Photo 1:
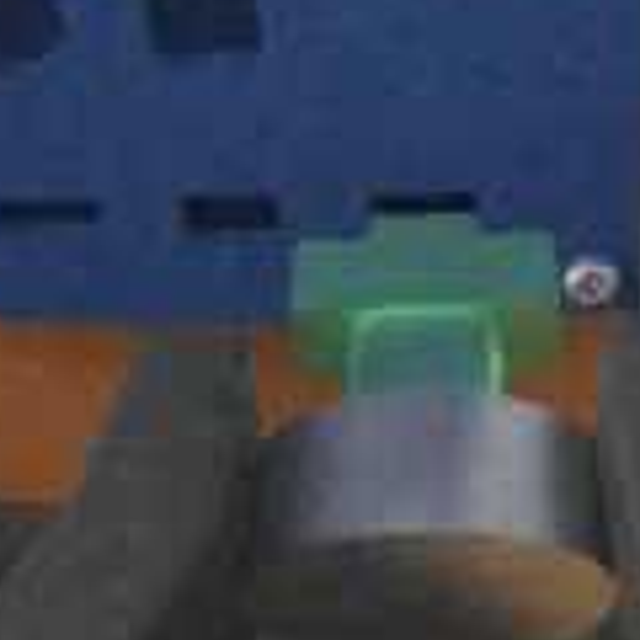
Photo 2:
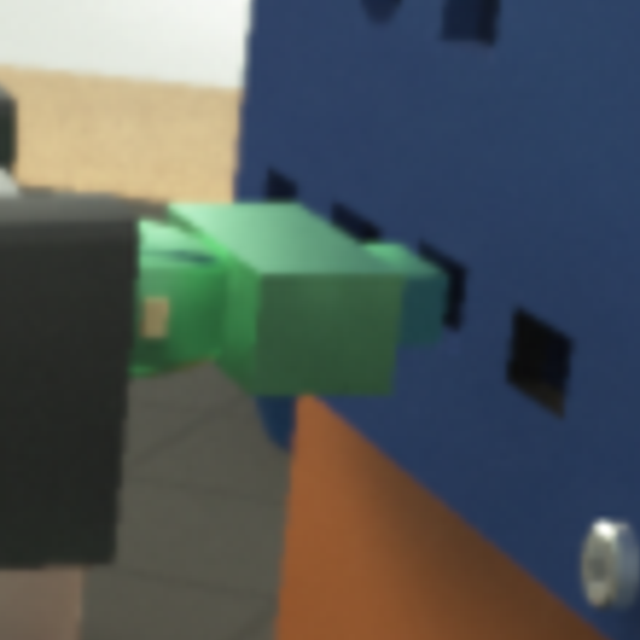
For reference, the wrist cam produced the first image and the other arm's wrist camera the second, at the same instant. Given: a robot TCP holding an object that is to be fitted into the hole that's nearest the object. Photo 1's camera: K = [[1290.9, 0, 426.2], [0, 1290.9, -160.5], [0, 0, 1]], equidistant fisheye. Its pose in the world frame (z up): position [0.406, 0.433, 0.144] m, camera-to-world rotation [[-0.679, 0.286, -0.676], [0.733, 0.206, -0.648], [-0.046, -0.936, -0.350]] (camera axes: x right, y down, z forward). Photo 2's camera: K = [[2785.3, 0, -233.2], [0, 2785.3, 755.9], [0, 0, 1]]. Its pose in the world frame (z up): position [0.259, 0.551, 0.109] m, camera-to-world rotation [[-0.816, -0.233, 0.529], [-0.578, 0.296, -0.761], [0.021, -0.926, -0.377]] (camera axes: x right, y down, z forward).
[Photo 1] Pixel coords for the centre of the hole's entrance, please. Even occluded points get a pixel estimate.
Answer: [424, 216]

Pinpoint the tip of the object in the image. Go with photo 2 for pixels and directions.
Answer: [420, 294]

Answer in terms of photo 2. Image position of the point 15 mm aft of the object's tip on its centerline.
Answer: [217, 296]

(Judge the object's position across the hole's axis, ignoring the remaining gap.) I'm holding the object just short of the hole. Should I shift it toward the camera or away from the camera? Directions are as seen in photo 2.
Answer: I should shift it away from the camera.

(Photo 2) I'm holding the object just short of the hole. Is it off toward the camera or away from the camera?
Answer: It's off toward the camera.

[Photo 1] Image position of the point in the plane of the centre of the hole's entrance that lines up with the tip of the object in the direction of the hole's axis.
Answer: [426, 177]

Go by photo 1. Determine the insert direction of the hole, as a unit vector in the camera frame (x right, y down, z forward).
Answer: [0.00, -0.35, 0.94]

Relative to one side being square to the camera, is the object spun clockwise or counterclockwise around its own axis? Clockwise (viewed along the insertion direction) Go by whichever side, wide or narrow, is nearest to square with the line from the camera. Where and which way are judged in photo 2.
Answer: Clockwise

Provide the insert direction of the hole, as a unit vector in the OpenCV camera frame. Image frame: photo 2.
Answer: [0.99, -0.03, 0.13]

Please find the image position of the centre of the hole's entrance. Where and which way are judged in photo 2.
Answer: [538, 361]

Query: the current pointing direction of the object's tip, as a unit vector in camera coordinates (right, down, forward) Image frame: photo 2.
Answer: [0.99, -0.03, 0.13]

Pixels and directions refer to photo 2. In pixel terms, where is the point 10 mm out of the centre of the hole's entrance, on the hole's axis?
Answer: [406, 362]

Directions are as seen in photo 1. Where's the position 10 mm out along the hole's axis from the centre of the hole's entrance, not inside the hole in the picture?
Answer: [424, 275]

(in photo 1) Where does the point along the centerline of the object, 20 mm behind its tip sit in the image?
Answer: [426, 374]

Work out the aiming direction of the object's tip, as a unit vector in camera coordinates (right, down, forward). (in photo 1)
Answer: [0.00, -0.35, 0.94]

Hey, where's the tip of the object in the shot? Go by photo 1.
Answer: [426, 234]

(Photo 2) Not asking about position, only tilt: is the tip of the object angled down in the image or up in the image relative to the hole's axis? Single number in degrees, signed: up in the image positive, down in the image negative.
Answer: 0

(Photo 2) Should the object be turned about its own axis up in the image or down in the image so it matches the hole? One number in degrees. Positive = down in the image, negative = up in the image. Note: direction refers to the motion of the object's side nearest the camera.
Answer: 0

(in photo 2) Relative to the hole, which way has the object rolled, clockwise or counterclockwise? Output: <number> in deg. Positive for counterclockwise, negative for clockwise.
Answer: 0

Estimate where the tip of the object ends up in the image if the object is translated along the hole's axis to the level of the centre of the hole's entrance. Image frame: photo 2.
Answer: [549, 293]

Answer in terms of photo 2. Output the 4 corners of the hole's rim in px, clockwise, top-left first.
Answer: [514, 303], [573, 339], [563, 420], [505, 381]

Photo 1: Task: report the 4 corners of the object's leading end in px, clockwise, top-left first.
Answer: [375, 216], [475, 212], [476, 250], [378, 254]
